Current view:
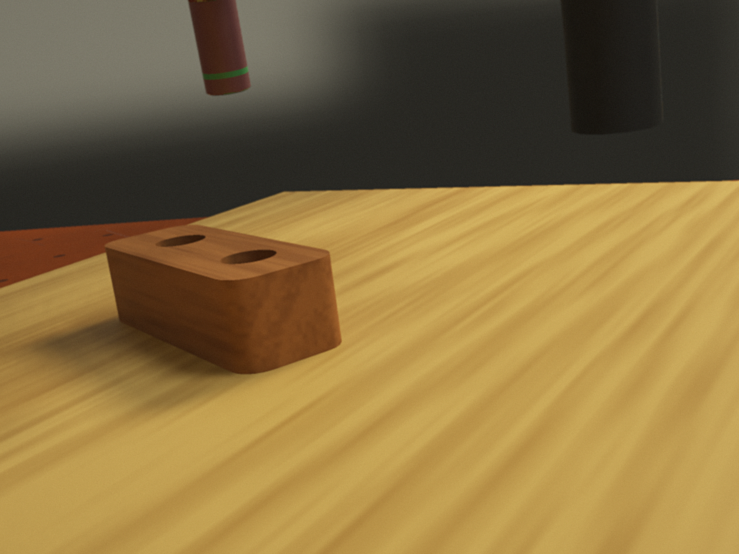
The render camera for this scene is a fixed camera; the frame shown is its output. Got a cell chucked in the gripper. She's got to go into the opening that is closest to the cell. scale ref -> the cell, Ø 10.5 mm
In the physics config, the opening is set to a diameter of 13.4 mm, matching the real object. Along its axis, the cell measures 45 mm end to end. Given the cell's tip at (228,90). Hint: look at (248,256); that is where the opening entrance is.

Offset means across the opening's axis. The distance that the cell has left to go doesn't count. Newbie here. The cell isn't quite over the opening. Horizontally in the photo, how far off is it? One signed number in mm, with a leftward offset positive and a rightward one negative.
-1.5 mm

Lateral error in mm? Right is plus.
1.5 mm

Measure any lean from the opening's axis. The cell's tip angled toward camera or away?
away

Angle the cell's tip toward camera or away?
toward

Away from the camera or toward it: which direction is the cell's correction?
Toward the camera.

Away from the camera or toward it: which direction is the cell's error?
Away from the camera.

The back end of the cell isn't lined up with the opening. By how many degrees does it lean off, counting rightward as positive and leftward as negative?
-2°

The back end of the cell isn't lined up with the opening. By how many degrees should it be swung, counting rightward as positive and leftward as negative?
+2°

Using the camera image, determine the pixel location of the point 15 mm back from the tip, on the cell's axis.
(216,24)

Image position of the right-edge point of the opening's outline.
(276,252)

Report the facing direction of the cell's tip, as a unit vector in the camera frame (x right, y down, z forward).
[0.13, 0.92, 0.37]

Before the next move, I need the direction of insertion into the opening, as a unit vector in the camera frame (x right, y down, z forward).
[0.12, 0.96, 0.25]

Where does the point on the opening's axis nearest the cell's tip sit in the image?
(222,92)

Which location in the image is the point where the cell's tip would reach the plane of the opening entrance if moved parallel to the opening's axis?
(254,250)
